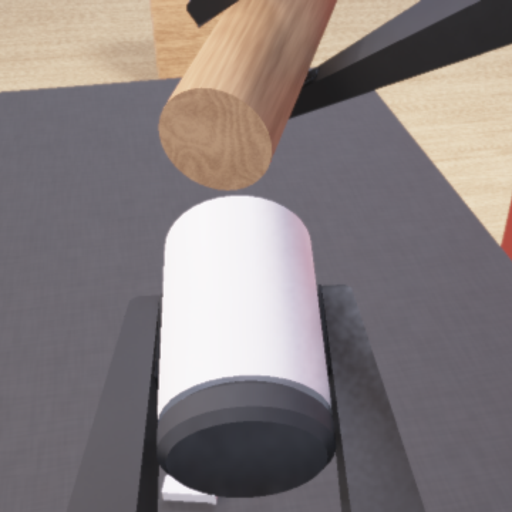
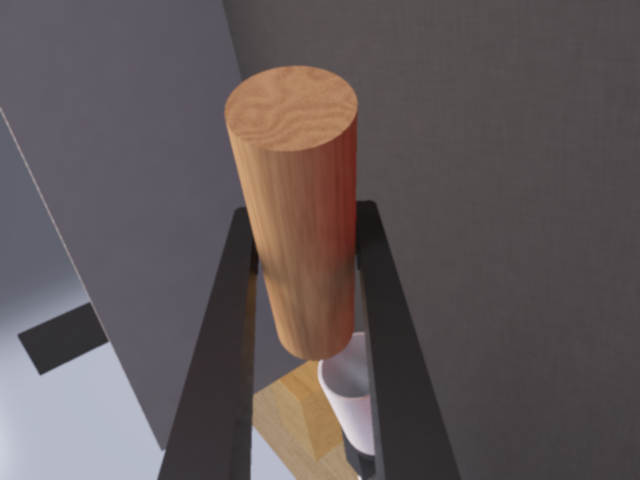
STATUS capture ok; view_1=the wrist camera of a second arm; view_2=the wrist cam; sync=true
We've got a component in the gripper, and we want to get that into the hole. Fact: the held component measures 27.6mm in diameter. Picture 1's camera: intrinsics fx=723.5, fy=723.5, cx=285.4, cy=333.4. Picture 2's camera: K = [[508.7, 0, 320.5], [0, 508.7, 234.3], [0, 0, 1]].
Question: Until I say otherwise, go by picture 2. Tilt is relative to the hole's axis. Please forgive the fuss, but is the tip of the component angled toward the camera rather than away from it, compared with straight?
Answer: No
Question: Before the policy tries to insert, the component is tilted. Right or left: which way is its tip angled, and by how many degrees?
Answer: Left, 9 degrees
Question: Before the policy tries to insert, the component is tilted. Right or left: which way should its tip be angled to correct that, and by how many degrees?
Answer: Right, 9 degrees
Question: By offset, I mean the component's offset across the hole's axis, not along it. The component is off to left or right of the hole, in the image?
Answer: Left
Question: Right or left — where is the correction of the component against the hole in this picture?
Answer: Right
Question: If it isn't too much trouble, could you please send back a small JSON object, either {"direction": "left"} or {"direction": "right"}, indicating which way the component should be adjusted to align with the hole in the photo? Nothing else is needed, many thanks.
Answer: {"direction": "right"}
